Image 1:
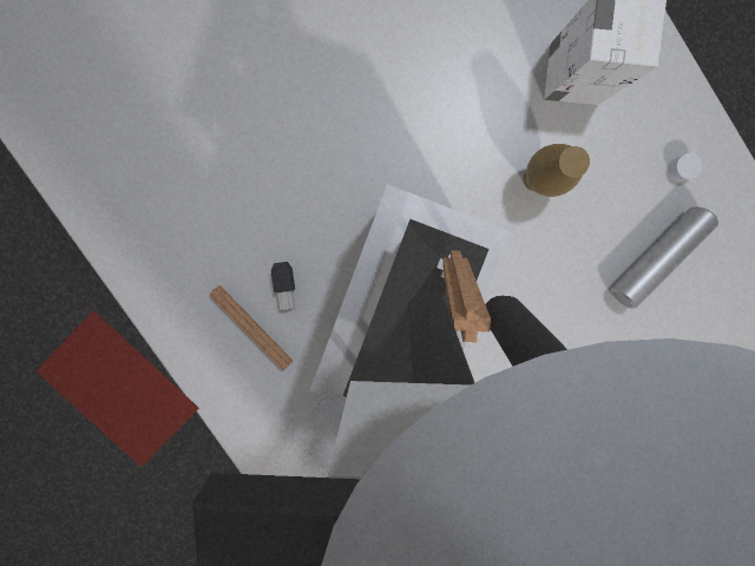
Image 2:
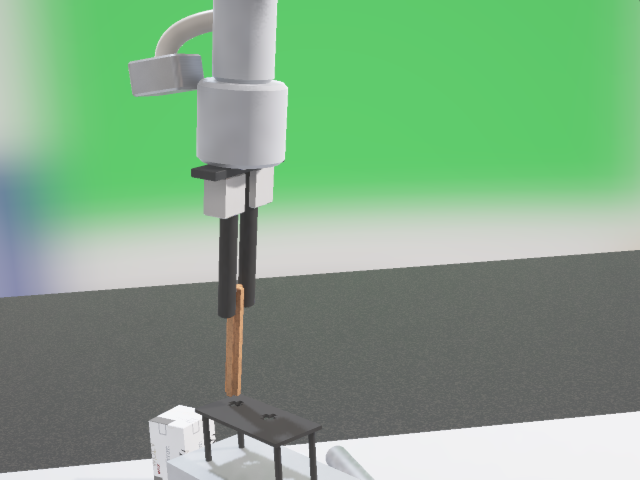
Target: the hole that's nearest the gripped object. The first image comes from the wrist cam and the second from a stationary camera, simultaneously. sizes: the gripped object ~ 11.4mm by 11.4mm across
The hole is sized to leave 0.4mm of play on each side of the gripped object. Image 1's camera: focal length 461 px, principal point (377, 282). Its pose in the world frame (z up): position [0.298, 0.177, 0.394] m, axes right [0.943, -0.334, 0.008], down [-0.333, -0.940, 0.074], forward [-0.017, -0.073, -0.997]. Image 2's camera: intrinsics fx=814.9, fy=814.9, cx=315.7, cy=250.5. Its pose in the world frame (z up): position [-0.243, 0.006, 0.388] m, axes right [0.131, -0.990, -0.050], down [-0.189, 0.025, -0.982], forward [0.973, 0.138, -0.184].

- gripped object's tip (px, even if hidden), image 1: (454, 261)
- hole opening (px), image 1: (449, 267)
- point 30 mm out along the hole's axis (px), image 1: (461, 269)
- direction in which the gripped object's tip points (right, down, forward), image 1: [0.11, -0.26, 0.96]
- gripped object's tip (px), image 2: (232, 393)
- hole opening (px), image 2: (235, 403)
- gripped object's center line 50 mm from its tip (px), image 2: (234, 335)
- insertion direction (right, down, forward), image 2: [0.05, 0.98, 0.18]
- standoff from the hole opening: 7 mm
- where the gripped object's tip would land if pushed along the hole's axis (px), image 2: (233, 402)
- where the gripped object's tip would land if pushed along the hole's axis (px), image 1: (452, 261)

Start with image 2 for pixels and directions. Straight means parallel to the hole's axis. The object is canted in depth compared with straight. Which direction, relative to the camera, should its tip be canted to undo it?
Toward the camera

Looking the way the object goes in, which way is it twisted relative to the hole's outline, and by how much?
Counterclockwise, 19.7°

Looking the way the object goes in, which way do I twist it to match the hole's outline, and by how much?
Clockwise, 19.7°

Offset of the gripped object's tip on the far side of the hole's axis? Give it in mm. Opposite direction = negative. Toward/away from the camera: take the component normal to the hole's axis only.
3

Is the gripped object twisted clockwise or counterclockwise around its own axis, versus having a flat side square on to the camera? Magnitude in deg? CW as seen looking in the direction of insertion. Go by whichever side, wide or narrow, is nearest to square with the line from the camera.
Unclear from this view: probably between 37.0° clockwise and 5.0° clockwise. I'd look again from closer, or from another side.

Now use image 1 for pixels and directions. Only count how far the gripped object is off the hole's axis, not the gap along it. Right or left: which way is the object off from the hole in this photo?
It's off to the right.

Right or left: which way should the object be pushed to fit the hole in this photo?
It should be pushed to the left.

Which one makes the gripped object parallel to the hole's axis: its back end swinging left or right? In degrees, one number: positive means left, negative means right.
-6.6
